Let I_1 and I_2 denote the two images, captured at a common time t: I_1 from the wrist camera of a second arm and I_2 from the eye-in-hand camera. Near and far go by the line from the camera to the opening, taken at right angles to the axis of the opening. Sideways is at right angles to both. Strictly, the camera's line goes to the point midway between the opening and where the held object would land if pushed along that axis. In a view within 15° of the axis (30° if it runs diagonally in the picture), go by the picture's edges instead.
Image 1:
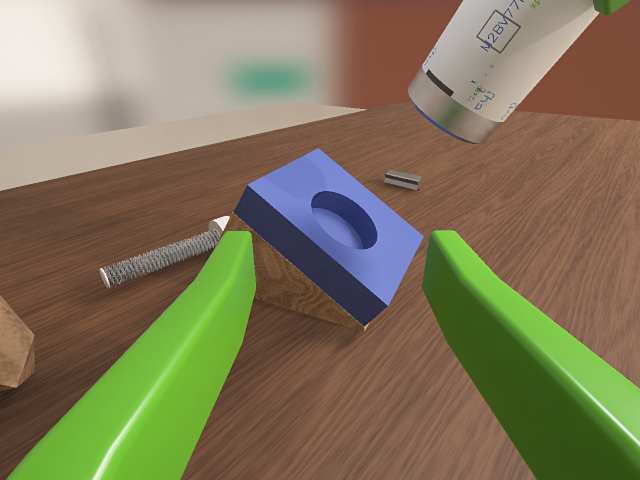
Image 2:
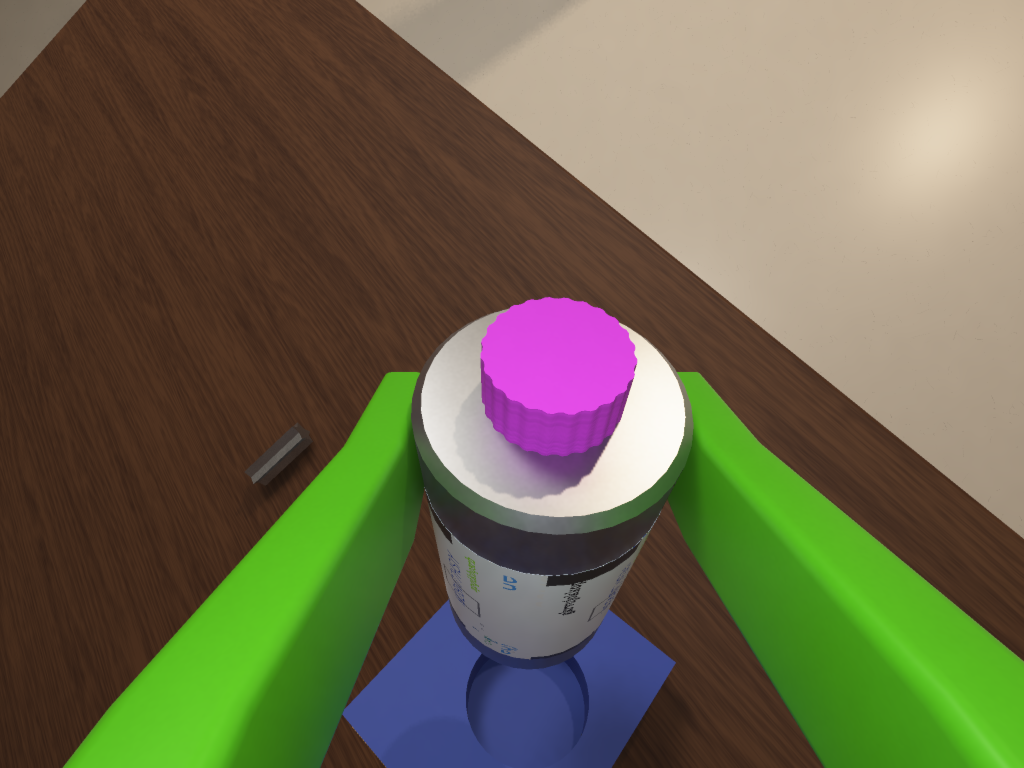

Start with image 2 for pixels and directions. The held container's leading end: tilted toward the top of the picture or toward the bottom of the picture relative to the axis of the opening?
up
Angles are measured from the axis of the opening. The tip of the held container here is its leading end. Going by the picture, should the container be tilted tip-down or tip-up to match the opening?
tip-down
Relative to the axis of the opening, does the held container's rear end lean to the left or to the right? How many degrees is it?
right, 1 degree
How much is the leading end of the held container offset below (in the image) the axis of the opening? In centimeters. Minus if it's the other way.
-1.2
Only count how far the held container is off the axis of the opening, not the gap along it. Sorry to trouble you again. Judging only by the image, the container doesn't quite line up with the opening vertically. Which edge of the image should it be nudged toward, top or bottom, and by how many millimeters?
Bottom, 12 mm
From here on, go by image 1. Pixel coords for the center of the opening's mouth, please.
(345, 218)
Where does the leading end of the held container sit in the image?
(445, 116)
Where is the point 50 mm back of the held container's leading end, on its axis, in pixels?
(515, 23)
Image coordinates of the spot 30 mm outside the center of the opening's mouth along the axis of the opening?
(370, 186)
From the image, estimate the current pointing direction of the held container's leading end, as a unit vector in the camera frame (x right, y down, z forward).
[-0.42, 0.63, 0.65]
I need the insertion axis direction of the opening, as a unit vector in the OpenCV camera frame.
[-0.49, 0.63, 0.61]
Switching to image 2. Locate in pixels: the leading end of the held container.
(527, 583)
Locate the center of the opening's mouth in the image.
(527, 695)
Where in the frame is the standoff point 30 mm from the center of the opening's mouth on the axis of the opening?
(529, 674)
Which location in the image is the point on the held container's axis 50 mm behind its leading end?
(536, 516)
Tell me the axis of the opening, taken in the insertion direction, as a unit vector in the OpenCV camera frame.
[-0.01, 0.68, 0.73]
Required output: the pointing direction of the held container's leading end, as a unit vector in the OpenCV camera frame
[-0.02, 0.62, 0.78]
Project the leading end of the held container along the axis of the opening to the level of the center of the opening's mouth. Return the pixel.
(521, 665)
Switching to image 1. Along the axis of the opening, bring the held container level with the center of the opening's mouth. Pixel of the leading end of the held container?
(358, 220)
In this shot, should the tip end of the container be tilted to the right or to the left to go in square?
It should be tilted to the left.
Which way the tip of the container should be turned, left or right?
It should be turned to the left.
